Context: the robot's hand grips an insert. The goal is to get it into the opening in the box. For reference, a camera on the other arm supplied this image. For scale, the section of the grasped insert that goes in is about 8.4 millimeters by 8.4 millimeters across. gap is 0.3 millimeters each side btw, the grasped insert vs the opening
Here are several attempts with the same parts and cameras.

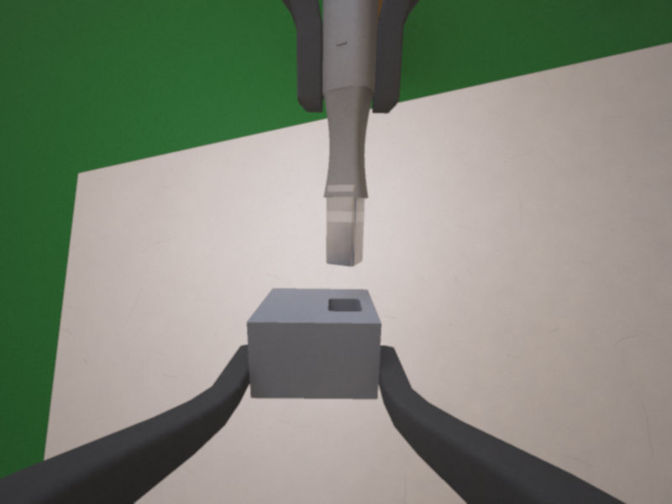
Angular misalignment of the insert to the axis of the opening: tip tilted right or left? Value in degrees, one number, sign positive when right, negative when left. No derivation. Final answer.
0
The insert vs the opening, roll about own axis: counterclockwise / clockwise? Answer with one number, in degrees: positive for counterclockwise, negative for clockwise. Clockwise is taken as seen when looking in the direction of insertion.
-25
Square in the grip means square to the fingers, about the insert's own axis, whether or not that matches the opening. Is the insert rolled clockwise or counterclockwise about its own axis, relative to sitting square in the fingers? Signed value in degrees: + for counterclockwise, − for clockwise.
-25
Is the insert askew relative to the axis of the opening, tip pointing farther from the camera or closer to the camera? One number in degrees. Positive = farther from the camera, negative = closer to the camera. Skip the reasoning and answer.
0
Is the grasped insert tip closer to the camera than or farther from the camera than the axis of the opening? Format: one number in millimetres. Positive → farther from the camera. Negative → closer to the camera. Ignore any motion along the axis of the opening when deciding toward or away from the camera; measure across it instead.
3.7
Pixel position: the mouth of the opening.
(344, 304)
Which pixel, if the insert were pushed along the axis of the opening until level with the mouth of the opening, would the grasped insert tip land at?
(343, 299)

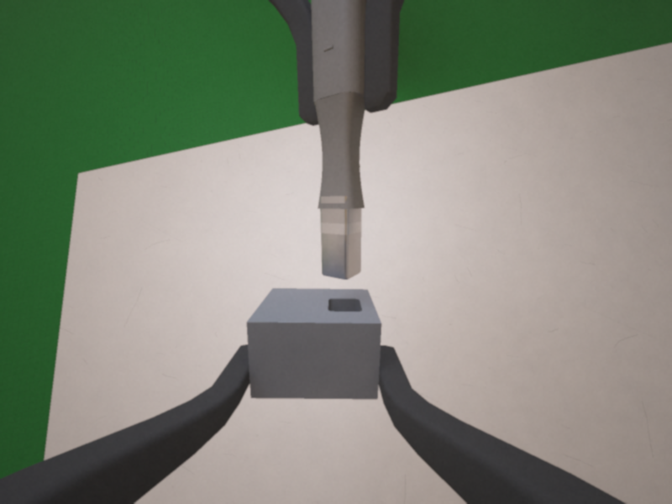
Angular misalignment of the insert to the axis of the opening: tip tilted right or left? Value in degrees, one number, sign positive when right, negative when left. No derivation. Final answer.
1
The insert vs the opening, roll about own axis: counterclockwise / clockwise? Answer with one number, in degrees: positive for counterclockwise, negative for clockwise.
-34
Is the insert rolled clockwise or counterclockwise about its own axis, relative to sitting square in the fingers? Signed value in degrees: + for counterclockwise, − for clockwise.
0
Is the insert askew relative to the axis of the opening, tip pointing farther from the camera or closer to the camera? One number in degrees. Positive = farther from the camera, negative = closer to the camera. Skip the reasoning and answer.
2
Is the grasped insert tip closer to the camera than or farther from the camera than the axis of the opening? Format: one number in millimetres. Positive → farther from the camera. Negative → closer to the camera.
1.6
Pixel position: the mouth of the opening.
(344, 304)
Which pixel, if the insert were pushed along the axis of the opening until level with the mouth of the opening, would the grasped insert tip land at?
(341, 302)

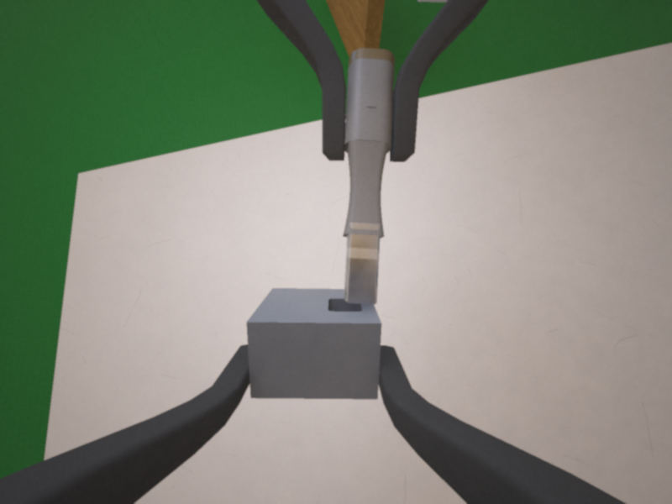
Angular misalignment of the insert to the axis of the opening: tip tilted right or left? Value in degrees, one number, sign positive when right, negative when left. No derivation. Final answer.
-1
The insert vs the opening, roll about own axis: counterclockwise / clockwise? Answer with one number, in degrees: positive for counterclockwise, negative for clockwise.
0
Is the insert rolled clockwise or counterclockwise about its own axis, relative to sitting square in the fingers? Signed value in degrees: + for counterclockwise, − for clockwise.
0
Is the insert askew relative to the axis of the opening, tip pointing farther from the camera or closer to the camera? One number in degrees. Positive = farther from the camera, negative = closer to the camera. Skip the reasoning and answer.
-13
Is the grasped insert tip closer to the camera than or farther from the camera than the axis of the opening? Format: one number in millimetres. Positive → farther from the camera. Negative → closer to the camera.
-0.1
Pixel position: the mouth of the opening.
(344, 304)
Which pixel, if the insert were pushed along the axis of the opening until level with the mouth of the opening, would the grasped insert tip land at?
(359, 305)

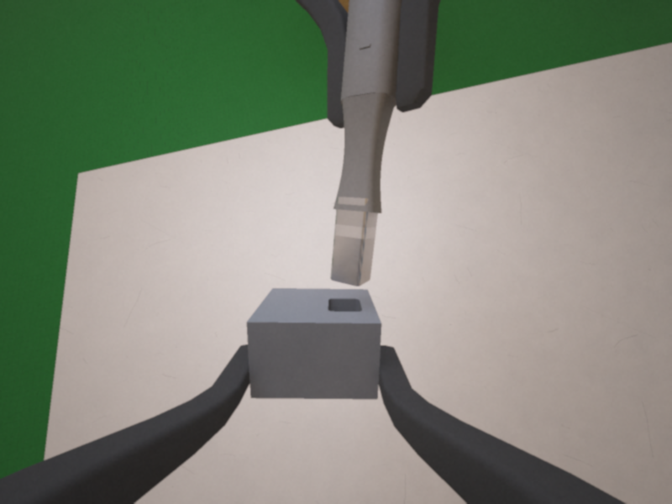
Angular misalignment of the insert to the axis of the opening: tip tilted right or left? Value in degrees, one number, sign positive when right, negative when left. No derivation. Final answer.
-4
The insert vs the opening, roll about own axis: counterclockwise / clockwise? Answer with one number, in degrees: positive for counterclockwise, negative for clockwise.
-29
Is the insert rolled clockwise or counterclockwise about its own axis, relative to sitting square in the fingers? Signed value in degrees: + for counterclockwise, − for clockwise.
12
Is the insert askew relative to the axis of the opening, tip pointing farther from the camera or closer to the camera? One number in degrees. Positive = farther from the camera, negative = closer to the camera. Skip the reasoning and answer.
-1
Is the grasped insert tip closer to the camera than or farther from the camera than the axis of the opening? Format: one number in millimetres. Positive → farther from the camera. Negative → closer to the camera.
-1.9
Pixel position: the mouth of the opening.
(344, 304)
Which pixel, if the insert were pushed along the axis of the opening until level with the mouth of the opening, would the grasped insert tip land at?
(349, 307)

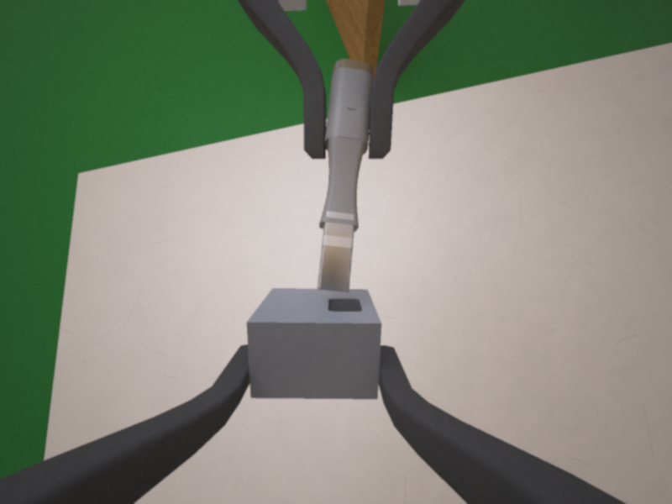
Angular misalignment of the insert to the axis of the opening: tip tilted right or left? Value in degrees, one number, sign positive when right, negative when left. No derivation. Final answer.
-4
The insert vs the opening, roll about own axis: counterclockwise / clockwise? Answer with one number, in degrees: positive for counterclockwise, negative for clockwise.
4
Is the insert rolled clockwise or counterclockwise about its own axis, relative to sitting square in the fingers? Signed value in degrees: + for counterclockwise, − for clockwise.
9
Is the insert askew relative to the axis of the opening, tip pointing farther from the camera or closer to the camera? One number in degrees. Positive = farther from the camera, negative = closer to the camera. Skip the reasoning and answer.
-19
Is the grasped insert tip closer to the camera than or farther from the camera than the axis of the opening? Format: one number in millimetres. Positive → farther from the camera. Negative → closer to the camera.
-0.1
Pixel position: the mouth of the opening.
(344, 304)
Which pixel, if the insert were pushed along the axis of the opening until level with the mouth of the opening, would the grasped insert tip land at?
(332, 304)

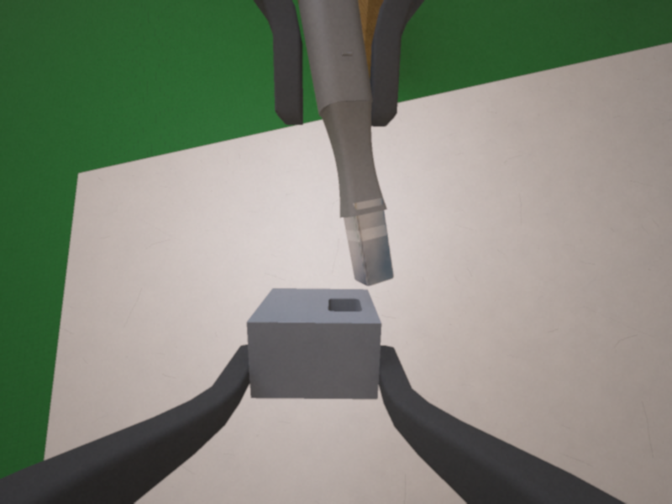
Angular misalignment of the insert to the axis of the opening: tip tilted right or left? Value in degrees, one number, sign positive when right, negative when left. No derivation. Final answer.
11
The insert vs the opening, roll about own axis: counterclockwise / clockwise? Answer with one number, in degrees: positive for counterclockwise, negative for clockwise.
21
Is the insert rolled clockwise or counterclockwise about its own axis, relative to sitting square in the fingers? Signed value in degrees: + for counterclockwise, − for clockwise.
21
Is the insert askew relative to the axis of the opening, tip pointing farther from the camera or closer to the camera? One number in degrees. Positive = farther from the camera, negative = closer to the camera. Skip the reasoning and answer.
2
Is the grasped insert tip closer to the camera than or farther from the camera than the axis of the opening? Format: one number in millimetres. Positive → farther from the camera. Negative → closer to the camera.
1.0
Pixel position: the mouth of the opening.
(344, 304)
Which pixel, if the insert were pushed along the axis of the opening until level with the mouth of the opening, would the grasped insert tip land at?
(372, 304)
